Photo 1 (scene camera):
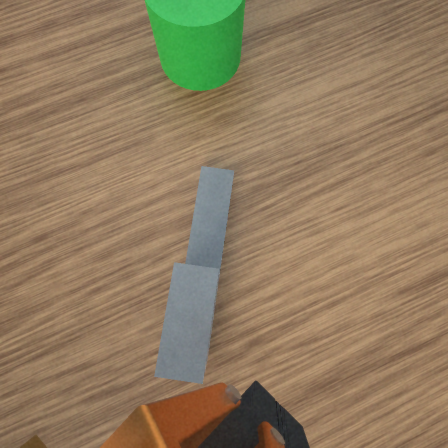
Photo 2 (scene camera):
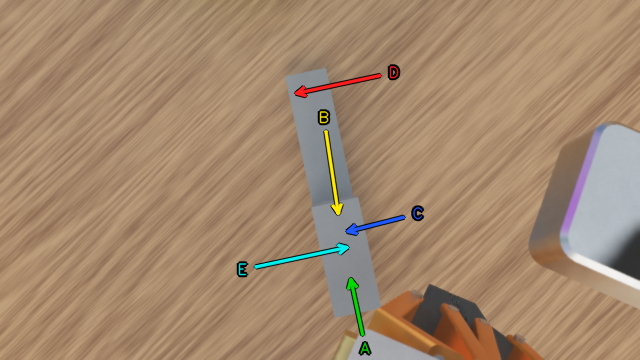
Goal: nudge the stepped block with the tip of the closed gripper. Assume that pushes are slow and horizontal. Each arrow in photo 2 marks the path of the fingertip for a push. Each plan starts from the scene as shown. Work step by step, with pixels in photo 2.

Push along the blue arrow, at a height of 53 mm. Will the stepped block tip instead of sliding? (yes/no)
Center of mass: [339, 229]
Path: [403, 217] to [347, 231]
The push is 53 mm up, and the edge of the base is 13 mm past the center of mass.
Tipping takes table friction over about 0.2, and most tables have more.
Answer: yes

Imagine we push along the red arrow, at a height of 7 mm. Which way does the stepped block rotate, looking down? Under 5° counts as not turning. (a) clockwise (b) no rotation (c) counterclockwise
Center of mass: [339, 229]
Path: [379, 75] to [296, 93]
Looking along the push, its line passes 85 mm right of the center of mass.
Pushing on the right turns it counterclockwise.
Answer: c
